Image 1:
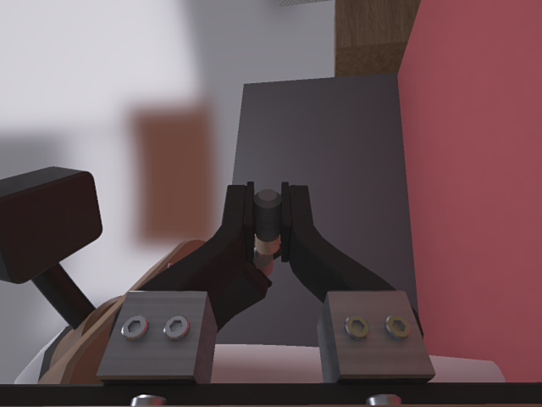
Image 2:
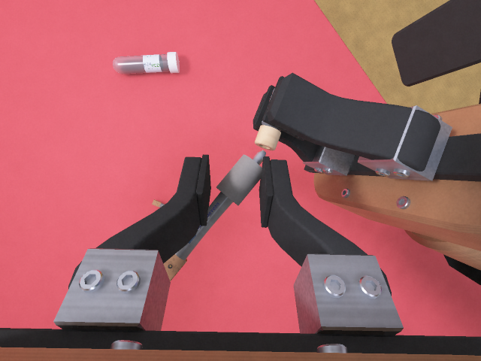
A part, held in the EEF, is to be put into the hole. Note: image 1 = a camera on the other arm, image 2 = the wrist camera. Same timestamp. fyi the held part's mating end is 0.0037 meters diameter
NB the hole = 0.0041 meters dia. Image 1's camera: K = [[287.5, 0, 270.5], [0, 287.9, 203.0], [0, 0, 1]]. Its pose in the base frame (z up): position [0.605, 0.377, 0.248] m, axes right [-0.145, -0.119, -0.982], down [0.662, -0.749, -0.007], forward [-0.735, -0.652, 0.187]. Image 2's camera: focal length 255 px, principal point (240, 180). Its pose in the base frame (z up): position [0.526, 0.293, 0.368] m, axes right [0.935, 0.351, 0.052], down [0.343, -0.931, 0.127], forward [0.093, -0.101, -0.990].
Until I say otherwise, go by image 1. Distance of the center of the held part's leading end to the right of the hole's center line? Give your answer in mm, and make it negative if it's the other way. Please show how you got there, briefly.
Leading end at (258, 249), hole at (267, 245)
Gap along the axis ≈ 2.3 mm
Pushed straight in, it lands at (258, 245)
Its miss has a component of 9.4 px to the left
Scale that way ≈ 2.79 px/mm
Offset = 9.4 / 2.79 = 3.4 mm
=> -3.4
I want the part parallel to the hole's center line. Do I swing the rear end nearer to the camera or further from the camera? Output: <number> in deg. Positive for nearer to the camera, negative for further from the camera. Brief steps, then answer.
Leading end at (258, 249)
20 mm back along its center line: (260, 264)
If it were straight, that would be at (259, 280)
The difference has a component of 13.8 px further from the camera
At about 2.03 px/mm, that's 13.8 / 2.03 = 6.8 mm
Its rear end leans asin(6.8 / 20) = 20° that way, so its leading end points nearer to the camera
=> 20
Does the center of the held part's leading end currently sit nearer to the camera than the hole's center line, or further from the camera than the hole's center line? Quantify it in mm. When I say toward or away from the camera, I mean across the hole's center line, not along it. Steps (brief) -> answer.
Image 1: leading end at (258, 249), hole at (267, 245)
Image 2: leading end at (264, 151), hole at (264, 146)
Let g be the gap along the axis, d the offset away from image 1's camera, and s the offset to the right in image 1
s ≈ -3.4 mm
In image 1 it looks 1.2 mm out along the axis: 0.64 g - 0.77 d - 0.02 s = 1.2
In image 2 it looks 1.7 mm out along the axis: 0.98 g - 0.06 d + 0.17 s = 1.7
Solving: g = 2.4 mm, d = 0.5 mm
=> further, 0.5 mm
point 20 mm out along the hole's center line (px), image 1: (267, 277)
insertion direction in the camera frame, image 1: [0.01, -0.74, -0.67]
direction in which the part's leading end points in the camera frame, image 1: [-0.01, -0.47, -0.88]
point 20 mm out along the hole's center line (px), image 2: (247, 195)
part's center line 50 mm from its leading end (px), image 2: (177, 256)
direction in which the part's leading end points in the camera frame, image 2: [0.64, -0.77, 0.09]
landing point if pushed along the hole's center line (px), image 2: (266, 145)
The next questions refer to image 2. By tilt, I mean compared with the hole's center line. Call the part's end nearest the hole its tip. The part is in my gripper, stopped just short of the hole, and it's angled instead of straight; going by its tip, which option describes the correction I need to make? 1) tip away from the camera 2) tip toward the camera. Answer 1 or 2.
2
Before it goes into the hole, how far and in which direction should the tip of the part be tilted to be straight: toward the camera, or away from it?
5° toward the camera
